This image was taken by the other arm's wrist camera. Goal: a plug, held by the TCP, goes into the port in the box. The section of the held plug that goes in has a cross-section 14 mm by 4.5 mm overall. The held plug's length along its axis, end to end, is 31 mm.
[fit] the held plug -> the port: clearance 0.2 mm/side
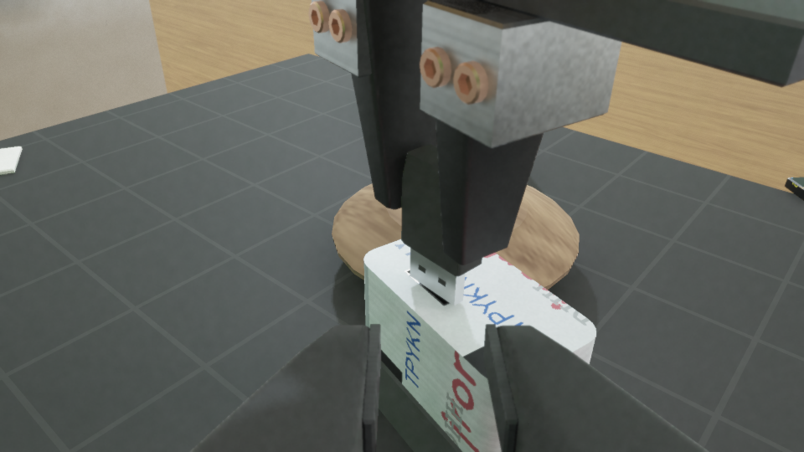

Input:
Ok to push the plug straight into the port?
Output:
No. Roll the plug 7° clockwise, as seen from its back end. Move the plug 1.2 mm to the left and 2.9 mm further from the camera. Then push it straight in.
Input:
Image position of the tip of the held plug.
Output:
(438, 287)
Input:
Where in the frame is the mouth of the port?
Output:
(433, 283)
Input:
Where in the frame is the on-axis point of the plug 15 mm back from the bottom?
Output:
(441, 229)
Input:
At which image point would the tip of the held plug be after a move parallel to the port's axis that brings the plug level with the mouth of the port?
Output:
(438, 292)
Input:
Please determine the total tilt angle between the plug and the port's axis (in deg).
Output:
0°
